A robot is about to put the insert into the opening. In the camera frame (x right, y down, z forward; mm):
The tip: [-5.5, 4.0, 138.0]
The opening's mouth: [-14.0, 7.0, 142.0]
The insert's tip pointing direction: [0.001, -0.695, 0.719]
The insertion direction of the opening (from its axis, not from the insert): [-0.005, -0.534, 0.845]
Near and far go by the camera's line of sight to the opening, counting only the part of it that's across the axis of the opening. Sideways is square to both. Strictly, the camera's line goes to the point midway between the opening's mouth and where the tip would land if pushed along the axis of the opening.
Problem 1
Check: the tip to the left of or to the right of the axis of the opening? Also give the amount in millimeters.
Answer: 8 mm right
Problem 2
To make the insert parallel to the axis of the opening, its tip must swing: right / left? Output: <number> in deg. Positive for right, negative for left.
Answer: 1
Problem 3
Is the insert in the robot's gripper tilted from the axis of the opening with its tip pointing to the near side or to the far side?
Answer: Near side
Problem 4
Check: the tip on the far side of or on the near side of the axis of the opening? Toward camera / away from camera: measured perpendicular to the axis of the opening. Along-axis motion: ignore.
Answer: Near side
